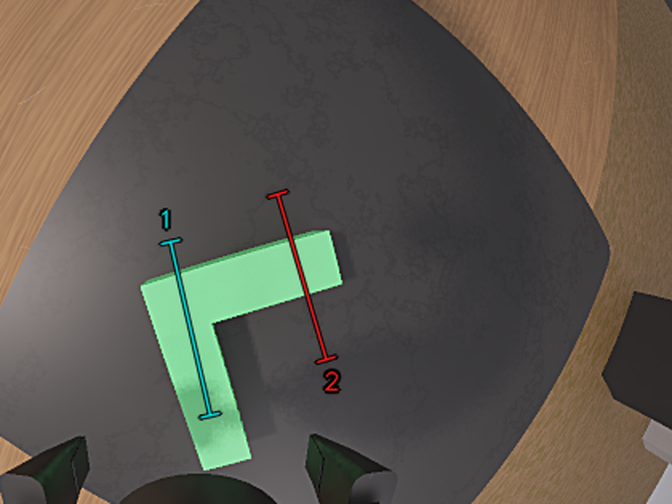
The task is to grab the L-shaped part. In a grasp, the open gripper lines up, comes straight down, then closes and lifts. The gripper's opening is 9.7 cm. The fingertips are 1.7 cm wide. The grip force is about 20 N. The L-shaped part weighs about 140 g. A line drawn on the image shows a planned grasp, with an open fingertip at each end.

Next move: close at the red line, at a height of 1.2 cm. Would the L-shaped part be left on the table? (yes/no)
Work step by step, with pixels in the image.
Open fingertips: [277, 194] and [326, 359]
Way in: clear.
The fingers overlap it by 1.9 cm from their tips.
Width at the pads: 2.9 cm
Once gripped, the pads press on it about 5° from head-on.
Weight: about 140 g
Center of mass: [225, 333], 5.6 cm horizontally from the middle of where it's gripped
The pads can hold that.
Answer: no
